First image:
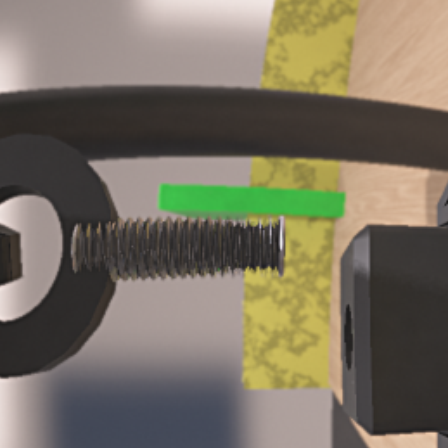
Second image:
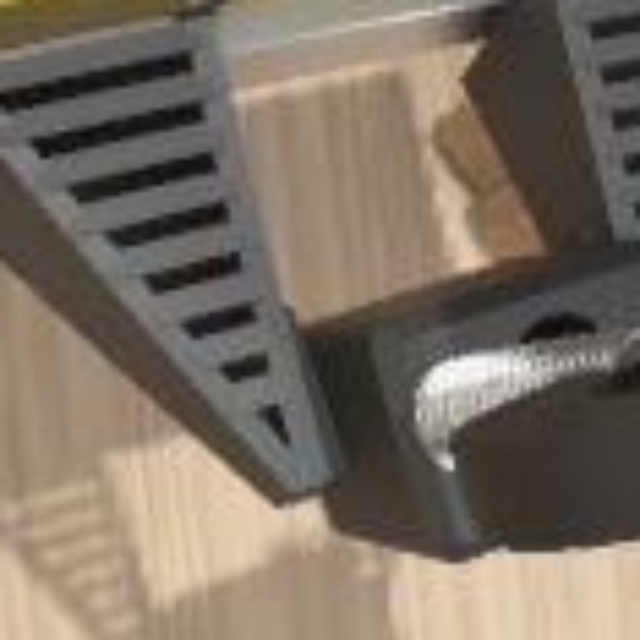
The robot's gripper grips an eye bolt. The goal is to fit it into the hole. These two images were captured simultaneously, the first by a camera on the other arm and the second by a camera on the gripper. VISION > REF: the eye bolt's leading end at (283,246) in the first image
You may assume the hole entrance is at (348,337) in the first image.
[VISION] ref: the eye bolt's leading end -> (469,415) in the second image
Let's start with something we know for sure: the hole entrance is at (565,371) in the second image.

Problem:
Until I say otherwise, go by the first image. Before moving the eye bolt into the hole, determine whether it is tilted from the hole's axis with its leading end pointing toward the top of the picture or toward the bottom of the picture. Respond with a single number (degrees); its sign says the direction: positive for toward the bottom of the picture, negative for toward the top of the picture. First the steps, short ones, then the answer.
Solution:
Leading end at (283,246)
30 mm back along its center line: (99,250)
If it were straight, that would be at (102,249)
The difference has a component of 2.1 px toward the bottom of the picture
At about 6.45 px/mm, that's 2.1 / 6.45 = 0.3 mm
Its tail end leans asin(0.3 / 30) = 1° that way, so its leading end points toward the top of the picture
Answer: -1
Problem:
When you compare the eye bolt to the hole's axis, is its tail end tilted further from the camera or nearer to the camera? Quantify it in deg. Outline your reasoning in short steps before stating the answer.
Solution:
If it were straight, the eye bolt would be seen about 90° from end-on
It's seen about 87° from end-on
Its tail end leans 90 - 87 = 3° nearer to the camera, so its leading end points further from the camera
Answer: 3° nearer
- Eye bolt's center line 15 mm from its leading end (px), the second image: (548,408)
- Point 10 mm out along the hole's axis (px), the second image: (616,370)
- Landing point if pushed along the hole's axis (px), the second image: (424,413)
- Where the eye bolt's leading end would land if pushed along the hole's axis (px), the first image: (348,247)
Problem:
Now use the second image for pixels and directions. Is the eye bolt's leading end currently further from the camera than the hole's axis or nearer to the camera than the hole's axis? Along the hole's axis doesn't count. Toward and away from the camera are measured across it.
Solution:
Nearer
